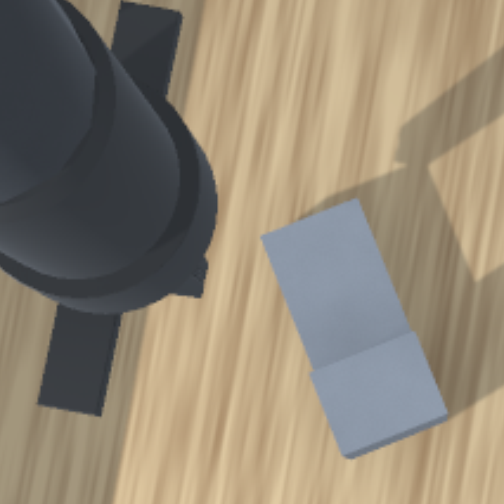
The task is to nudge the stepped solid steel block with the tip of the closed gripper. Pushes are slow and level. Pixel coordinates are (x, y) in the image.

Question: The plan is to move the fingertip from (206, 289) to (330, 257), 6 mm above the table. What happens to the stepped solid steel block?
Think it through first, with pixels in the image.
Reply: In the image, it goes mostly right.
The center of mass is at (366, 360). Projected to the push's height, it's at (368, 364).
The push's line passes above the center of mass.
Pushing right, above the center of mass, turns it clockwise.
Answer: It slides, and turns clockwise by about 25° (seen from above).
